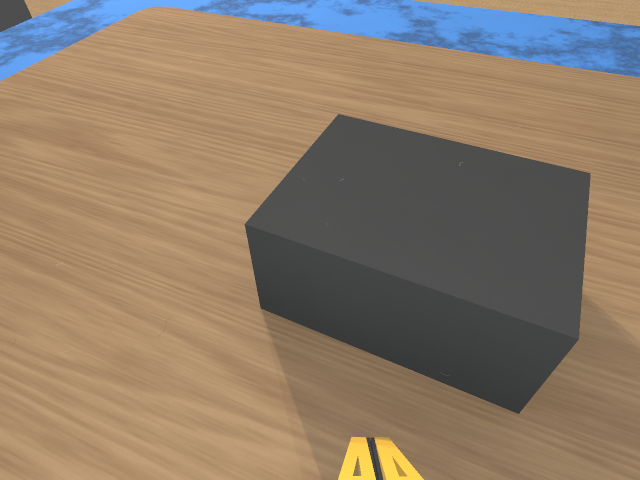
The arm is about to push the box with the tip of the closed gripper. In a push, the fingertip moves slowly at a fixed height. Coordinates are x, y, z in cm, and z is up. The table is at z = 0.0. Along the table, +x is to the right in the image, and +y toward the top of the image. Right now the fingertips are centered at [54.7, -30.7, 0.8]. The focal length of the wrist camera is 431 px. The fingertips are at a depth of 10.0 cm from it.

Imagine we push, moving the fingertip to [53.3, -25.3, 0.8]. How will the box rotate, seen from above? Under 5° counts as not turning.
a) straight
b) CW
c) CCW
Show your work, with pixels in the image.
The push goes from [369, 457] to [312, 274].
In the image, it goes mostly up.
The center of mass is at [416, 244]. Projected to the push's height, it's at [411, 266].
The push's line passes left of the center of mass.
Pushing up, left of the center of mass, turns it clockwise.
Answer: b
